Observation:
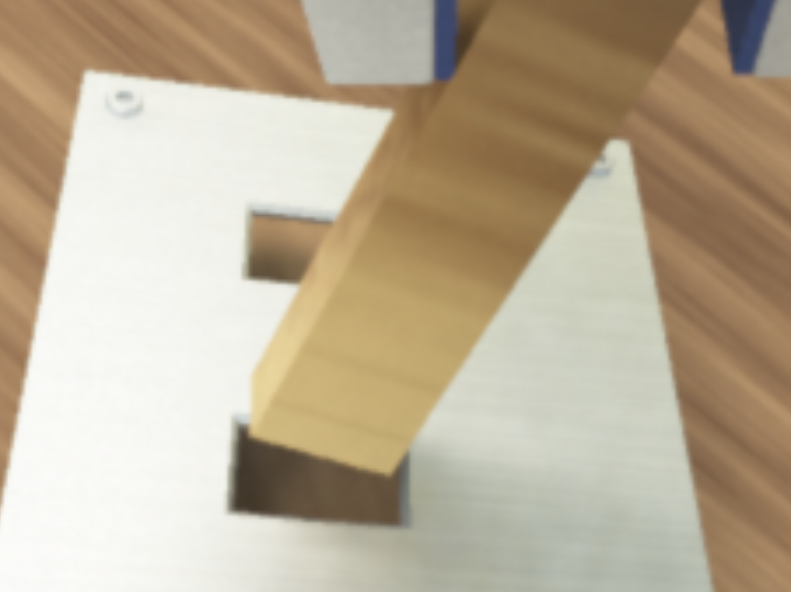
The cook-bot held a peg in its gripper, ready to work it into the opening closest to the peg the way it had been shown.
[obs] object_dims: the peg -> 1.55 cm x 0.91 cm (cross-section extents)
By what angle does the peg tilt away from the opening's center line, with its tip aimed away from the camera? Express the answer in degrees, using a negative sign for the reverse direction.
-15
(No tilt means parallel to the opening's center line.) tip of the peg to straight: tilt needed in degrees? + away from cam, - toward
+15°
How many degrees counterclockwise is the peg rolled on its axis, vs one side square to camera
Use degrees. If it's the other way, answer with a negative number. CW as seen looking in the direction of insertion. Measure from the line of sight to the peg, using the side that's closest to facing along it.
23
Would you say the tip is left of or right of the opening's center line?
left
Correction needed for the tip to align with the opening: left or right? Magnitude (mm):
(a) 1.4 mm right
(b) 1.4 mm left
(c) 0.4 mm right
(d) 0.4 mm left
a
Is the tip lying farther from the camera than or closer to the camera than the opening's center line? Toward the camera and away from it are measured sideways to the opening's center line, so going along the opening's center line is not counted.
farther
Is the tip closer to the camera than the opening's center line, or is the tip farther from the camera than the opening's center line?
farther
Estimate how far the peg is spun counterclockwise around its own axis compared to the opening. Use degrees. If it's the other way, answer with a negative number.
0
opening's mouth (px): x=319, y=469
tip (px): x=316, y=431
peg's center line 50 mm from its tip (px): x=555, y=30
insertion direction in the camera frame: [-0.19, 0.63, 0.75]
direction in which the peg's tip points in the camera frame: [-0.44, 0.73, 0.53]
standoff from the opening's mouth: 3.7 mm
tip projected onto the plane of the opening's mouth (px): x=311, y=450
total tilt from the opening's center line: 20°
